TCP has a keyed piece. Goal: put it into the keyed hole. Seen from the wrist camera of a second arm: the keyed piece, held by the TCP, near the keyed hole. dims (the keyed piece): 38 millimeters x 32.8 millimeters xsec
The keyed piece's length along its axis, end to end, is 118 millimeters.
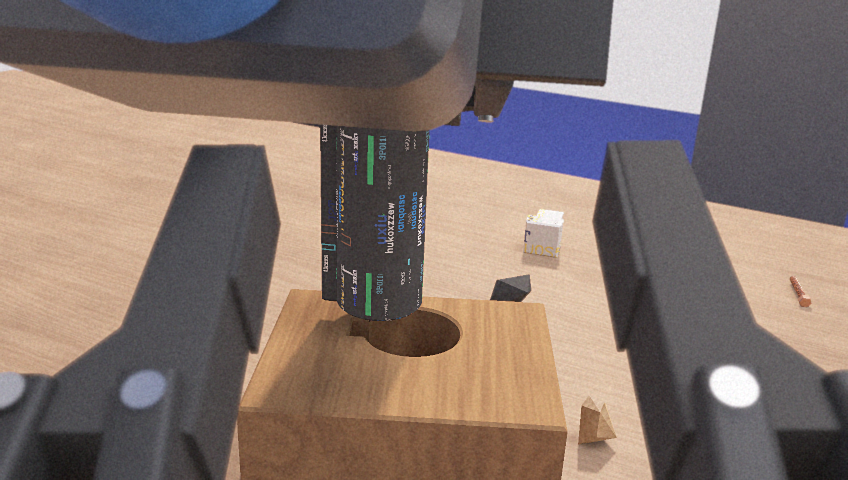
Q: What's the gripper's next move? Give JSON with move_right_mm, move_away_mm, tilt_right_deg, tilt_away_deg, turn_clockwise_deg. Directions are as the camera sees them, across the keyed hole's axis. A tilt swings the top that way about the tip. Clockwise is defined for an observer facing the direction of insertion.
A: {"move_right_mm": 12.9, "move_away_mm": -7.5, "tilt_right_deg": 0, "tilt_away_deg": 0, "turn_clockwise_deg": -5}
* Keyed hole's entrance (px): (412, 330)
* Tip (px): (379, 301)
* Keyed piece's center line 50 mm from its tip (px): (382, 178)
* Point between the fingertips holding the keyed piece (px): (377, 96)
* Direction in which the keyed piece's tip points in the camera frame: [-0.04, 0.92, 0.39]
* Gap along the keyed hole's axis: 0.0077 m
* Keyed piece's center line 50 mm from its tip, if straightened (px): (381, 178)
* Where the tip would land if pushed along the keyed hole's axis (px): (379, 319)
